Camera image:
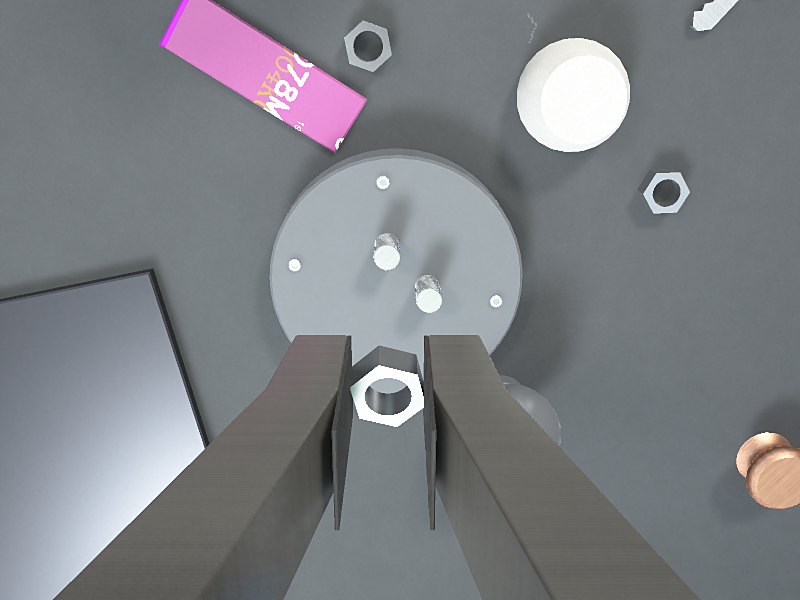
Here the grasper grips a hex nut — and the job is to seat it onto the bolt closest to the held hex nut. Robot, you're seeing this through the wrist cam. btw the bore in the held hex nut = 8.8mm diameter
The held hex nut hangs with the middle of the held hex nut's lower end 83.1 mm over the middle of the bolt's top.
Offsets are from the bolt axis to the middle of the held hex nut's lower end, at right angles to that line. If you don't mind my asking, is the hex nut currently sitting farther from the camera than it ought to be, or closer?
closer

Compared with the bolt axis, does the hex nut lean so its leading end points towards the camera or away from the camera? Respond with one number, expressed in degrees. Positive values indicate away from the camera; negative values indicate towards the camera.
-11

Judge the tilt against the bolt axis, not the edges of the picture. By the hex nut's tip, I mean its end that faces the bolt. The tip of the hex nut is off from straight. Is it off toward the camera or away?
toward

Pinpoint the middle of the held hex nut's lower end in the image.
(388, 375)

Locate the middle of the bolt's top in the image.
(387, 257)

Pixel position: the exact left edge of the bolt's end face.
(373, 257)

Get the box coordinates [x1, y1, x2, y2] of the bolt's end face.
[374, 245, 400, 270]

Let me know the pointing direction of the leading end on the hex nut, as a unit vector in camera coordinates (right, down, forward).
[-0.02, -0.51, 0.86]

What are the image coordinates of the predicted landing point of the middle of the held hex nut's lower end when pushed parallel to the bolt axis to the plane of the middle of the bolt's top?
(387, 255)
